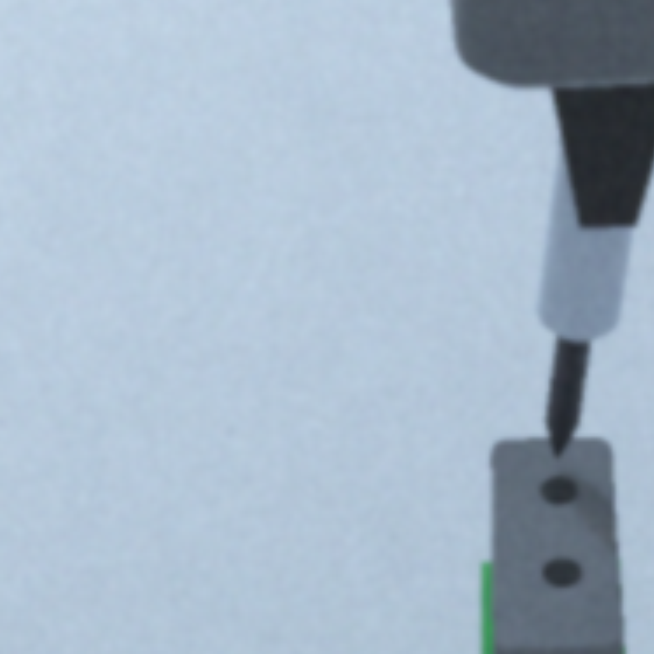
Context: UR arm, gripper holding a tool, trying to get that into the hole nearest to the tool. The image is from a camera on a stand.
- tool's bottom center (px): (556, 457)
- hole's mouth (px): (559, 490)
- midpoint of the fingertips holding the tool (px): (599, 175)
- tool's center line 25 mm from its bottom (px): (571, 354)
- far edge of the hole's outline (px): (559, 476)
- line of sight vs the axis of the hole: 45°
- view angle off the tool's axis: 41°
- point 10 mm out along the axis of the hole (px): (559, 446)
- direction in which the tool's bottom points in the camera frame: [-0.11, 0.79, 0.61]
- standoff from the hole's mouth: 1.6 mm
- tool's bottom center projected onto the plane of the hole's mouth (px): (556, 464)
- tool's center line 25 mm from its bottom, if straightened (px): (557, 346)
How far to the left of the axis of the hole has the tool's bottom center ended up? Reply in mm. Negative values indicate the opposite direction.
0.4
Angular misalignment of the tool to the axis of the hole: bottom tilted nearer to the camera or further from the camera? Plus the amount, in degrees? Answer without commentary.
further, 4°
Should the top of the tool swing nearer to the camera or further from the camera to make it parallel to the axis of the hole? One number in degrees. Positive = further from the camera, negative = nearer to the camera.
4
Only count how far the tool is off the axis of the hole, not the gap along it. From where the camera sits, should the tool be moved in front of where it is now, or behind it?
in front
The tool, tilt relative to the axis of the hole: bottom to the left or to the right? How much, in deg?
left, 5°
